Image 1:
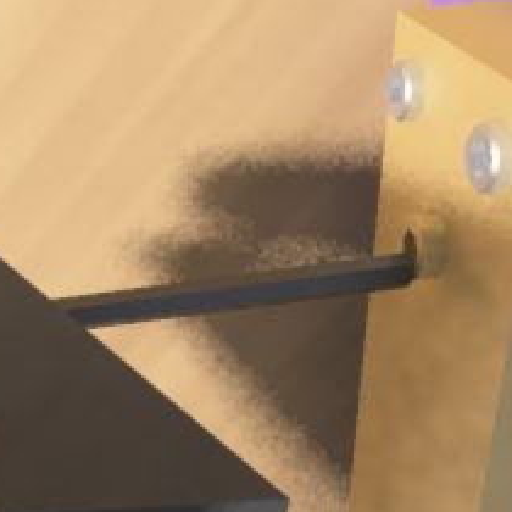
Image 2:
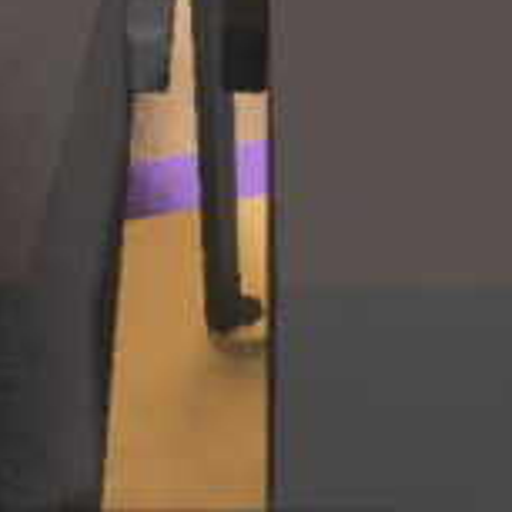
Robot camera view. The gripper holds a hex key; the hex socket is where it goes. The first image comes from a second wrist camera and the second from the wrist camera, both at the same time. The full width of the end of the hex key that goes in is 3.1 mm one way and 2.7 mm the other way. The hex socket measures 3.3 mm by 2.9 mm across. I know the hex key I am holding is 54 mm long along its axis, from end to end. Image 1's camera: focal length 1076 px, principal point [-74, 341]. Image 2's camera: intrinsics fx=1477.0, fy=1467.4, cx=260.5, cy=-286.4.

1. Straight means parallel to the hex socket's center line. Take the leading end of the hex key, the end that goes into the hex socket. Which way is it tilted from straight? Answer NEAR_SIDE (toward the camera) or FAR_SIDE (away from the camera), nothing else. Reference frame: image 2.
FAR_SIDE
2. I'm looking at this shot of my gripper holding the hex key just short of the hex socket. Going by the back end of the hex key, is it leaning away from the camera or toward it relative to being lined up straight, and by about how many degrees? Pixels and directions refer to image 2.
Toward the camera, 3.5°
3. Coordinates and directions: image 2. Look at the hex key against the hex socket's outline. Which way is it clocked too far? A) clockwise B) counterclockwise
A
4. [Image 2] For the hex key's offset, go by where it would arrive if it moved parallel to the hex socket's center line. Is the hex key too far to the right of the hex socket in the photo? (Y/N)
N
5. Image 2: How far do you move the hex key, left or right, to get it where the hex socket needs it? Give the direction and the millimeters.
1.6 mm right
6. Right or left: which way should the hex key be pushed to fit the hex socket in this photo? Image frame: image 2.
It should be pushed to the right.
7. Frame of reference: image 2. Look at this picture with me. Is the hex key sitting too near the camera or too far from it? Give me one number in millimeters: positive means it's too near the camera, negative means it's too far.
+1.0 mm
